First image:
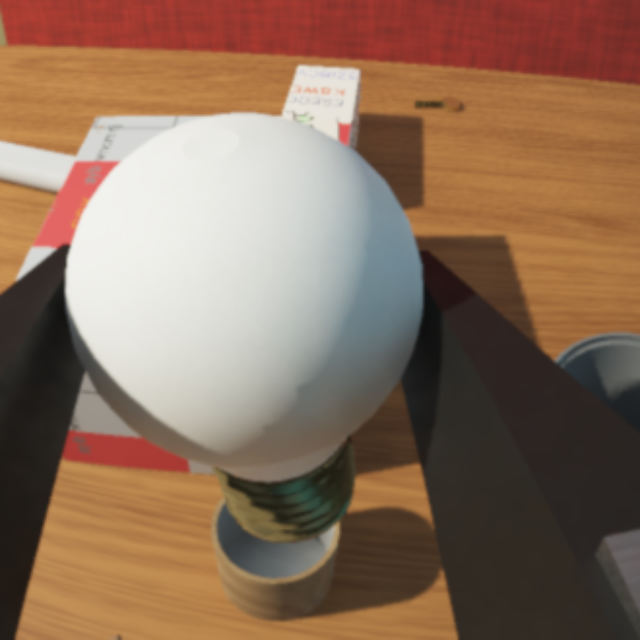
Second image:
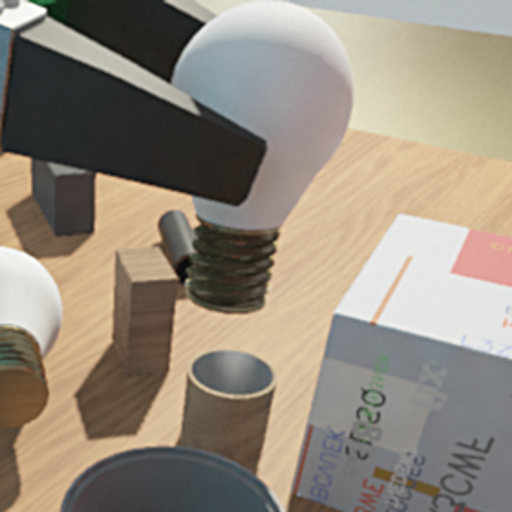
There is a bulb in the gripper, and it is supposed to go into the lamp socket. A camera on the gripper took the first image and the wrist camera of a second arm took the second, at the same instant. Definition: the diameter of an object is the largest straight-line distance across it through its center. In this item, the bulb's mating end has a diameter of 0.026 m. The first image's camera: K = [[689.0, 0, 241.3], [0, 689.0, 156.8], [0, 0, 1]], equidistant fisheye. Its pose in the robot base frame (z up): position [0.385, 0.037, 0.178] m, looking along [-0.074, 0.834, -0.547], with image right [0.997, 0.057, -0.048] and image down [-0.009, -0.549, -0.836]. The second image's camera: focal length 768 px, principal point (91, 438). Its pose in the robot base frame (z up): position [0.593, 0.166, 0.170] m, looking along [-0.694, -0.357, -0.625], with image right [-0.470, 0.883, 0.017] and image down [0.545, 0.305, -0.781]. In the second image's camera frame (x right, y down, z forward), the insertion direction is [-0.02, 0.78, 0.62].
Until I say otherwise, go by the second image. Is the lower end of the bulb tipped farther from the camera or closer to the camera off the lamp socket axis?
closer
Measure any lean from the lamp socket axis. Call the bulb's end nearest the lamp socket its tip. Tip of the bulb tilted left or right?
Left
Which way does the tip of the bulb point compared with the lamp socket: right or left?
Left
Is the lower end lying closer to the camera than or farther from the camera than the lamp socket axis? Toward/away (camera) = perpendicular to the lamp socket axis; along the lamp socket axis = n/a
closer
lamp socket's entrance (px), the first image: (275, 526)
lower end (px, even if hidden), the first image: (290, 488)
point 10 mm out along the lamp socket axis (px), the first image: (274, 506)
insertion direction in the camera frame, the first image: [0.05, 0.84, 0.55]
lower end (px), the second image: (225, 299)
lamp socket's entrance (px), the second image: (232, 371)
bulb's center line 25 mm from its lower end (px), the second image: (239, 218)
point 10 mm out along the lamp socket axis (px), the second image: (236, 346)
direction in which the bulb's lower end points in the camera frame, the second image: [-0.07, 0.84, 0.54]
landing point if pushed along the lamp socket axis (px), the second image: (214, 373)
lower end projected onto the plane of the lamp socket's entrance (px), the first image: (290, 544)
